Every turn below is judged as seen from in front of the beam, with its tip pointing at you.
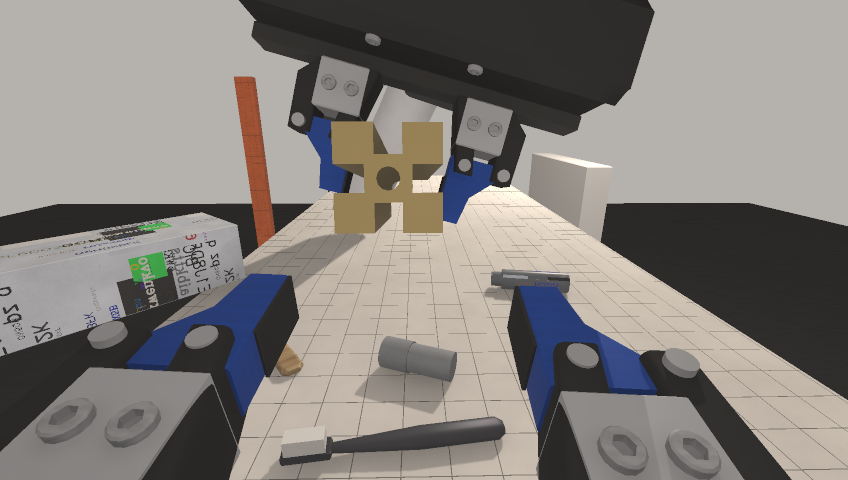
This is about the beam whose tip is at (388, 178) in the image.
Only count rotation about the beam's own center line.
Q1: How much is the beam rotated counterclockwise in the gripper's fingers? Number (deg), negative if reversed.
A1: 15
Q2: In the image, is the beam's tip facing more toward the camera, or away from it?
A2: Toward
